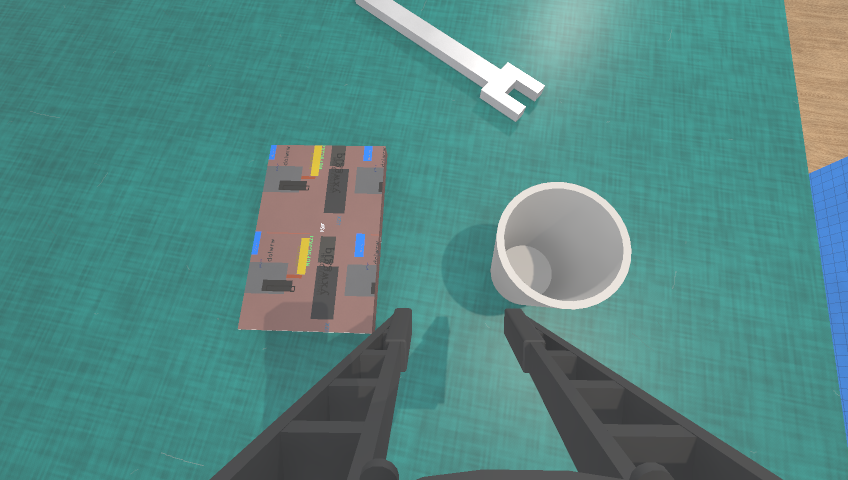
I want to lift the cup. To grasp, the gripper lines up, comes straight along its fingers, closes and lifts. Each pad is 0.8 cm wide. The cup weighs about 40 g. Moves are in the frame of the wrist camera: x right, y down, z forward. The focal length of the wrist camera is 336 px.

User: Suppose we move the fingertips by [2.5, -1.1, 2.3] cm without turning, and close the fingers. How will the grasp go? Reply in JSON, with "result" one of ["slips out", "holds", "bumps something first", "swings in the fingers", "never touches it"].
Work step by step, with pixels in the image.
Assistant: Open fingertips: [465, 285] and [544, 285]
Their height above the table: 6.1 cm
Way in: a finger hits the cup at [561, 306].
Answer: {"result": "bumps something first"}

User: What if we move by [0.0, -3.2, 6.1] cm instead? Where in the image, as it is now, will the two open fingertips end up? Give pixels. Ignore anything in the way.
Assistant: [415, 242] and [479, 242]

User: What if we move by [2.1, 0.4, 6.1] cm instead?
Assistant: [451, 302] and [515, 302]

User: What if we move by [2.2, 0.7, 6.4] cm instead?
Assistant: [451, 306] and [514, 306]

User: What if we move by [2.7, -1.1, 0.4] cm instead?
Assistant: [476, 292] and [565, 292]
